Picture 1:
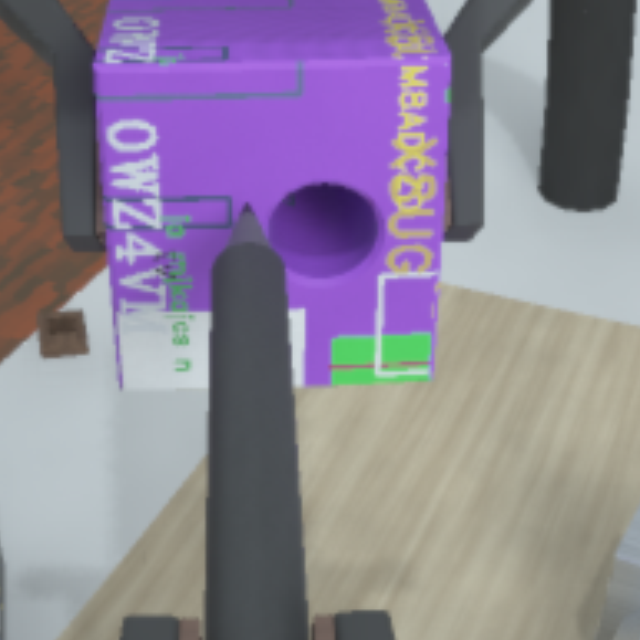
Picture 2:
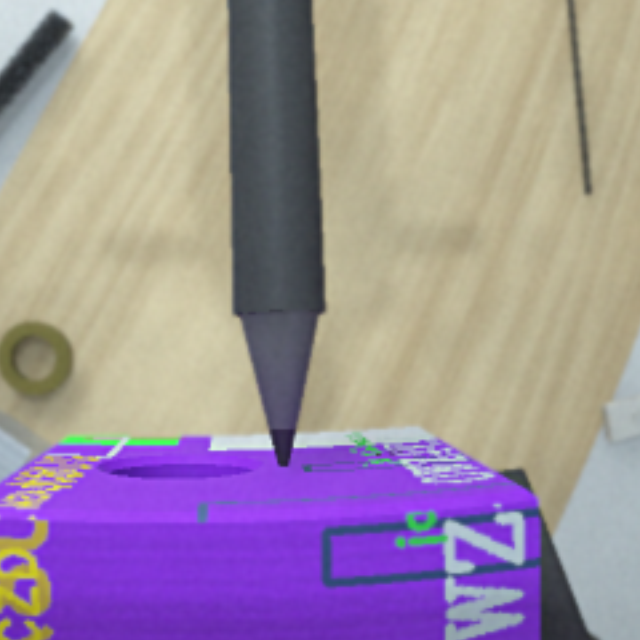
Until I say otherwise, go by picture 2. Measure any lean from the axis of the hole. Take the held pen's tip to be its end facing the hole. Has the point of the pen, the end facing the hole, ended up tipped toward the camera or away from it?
Toward the camera

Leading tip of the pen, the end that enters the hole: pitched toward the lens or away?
Toward the lens

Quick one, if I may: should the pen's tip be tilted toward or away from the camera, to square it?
Away

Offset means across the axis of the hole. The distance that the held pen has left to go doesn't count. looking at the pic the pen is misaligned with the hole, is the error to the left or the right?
to the right

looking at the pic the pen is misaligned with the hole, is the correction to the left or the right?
to the left

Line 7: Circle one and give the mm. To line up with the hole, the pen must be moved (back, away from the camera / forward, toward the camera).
Back, away from the camera, 5.0 mm

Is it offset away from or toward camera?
Toward
